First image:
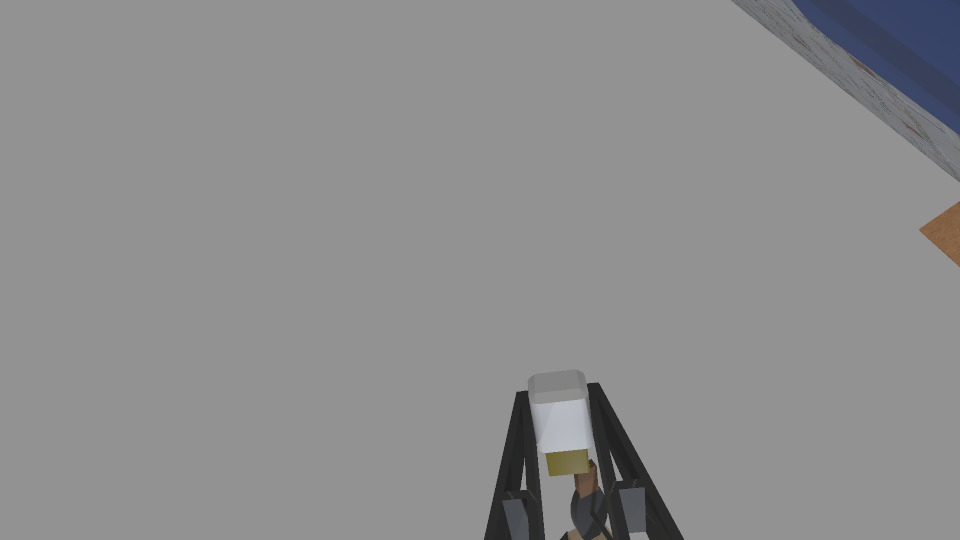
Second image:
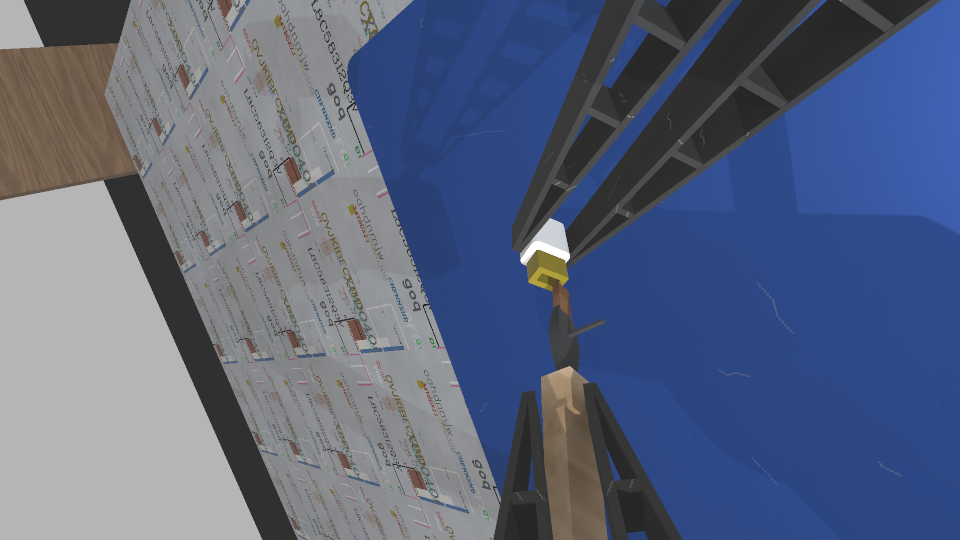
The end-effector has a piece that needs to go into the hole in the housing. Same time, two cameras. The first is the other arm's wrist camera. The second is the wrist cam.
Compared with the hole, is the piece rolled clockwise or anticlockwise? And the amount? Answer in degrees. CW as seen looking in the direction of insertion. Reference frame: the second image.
clockwise, 24 degrees
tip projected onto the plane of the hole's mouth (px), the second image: [560, 284]
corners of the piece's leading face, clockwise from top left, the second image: [552, 284], [558, 281], [569, 291], [562, 294]
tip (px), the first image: [584, 466]
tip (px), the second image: [560, 288]
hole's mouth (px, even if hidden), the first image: [568, 463]
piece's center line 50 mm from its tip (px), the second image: [573, 473]
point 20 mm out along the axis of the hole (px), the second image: [556, 337]

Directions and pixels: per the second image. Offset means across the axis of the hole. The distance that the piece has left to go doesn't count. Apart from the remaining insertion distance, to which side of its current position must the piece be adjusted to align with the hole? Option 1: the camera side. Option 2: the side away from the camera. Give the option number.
1

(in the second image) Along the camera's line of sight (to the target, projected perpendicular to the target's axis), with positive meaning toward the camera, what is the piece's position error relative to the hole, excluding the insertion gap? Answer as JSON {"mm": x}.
{"mm": -2.2}

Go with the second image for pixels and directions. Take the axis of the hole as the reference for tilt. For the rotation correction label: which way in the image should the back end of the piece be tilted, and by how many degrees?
Right, 4°

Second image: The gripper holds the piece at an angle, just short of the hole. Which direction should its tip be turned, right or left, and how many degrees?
Left, 4 degrees
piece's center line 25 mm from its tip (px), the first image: [590, 528]

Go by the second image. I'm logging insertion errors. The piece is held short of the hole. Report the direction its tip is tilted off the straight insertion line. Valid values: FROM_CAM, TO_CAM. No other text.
TO_CAM
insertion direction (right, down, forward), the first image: [-0.17, -0.87, -0.45]
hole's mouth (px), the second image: [548, 280]

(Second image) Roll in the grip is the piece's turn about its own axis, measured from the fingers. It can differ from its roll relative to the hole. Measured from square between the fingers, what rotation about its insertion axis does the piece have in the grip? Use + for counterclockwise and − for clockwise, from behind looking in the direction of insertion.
29°
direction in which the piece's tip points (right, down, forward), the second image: [0.05, -0.72, 0.69]
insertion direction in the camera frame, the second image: [0.00, -0.66, 0.75]
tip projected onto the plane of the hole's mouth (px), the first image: [584, 462]

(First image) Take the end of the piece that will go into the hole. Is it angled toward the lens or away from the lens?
Toward the lens
